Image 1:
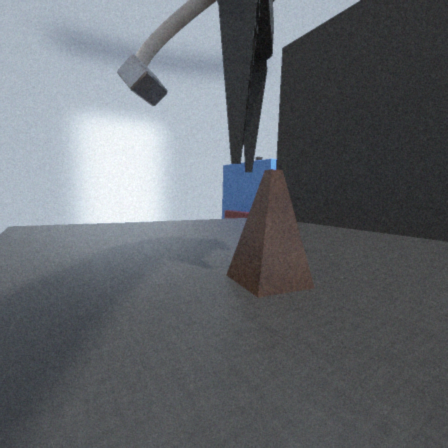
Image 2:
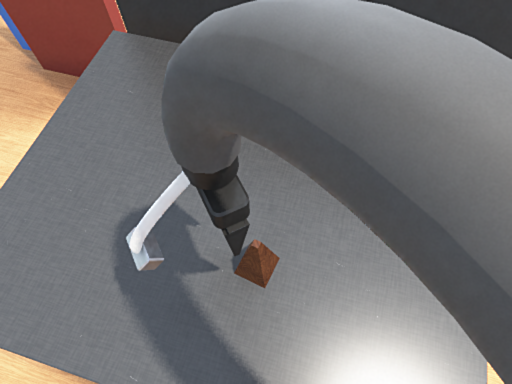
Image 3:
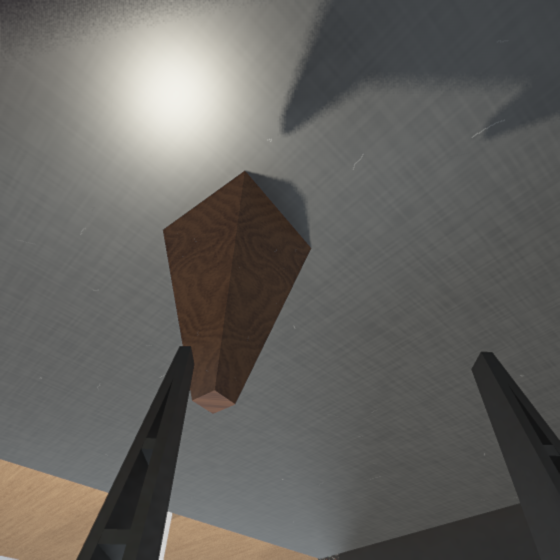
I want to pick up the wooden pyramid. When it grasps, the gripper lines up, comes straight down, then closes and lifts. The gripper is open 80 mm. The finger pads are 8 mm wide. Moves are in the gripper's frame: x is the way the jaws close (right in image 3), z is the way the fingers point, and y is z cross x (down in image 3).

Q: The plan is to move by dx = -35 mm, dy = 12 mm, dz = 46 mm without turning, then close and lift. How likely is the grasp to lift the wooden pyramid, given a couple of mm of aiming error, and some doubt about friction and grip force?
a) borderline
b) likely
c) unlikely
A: c

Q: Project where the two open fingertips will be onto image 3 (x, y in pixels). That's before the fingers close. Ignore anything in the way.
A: (126, 279) and (333, 283)

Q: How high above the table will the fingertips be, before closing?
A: 56 mm
